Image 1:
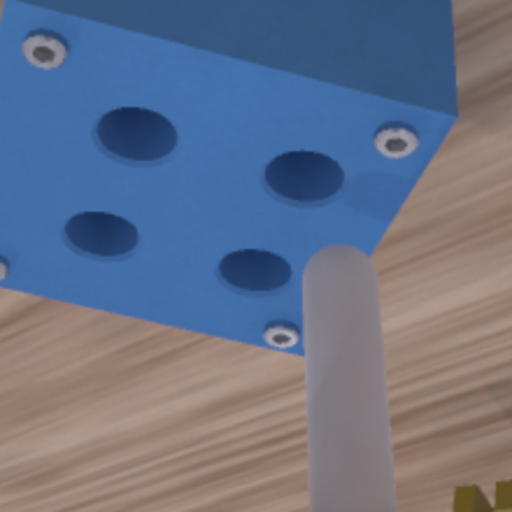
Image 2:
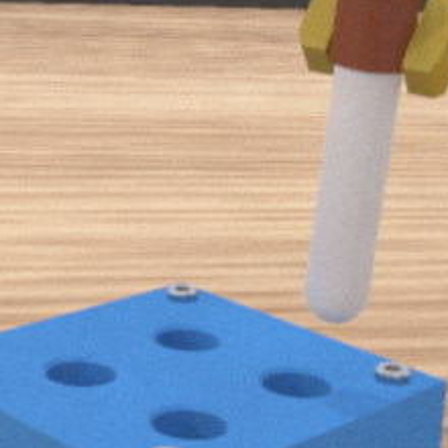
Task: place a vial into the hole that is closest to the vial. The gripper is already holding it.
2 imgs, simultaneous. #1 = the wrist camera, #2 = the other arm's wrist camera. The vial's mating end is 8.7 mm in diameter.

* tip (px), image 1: (338, 251)
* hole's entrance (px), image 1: (304, 180)
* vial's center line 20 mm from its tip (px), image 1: (347, 410)
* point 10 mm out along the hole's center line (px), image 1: (300, 246)
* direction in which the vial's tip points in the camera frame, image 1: [0.00, -0.73, 0.68]
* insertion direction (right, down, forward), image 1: [0.08, -0.70, 0.71]
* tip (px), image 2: (332, 319)
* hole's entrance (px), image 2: (297, 382)
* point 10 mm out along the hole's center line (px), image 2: (302, 313)
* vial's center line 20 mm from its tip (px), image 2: (352, 180)
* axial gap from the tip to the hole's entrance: 10.2 mm
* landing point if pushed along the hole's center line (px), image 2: (326, 390)
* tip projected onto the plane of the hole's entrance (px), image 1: (340, 183)
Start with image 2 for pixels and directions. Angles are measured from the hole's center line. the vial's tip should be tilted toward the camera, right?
yes
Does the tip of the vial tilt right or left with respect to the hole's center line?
left
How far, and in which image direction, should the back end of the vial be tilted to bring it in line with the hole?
3° to the left
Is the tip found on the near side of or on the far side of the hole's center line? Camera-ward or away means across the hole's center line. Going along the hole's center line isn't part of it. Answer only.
near side
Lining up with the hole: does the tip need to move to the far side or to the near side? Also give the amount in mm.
1.8 mm to the far side
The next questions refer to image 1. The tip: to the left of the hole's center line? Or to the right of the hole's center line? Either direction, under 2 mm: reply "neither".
right
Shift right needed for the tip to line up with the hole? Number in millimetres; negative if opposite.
-4.5
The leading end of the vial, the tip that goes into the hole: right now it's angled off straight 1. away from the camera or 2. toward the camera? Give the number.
2
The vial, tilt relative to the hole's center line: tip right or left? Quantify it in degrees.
4° left
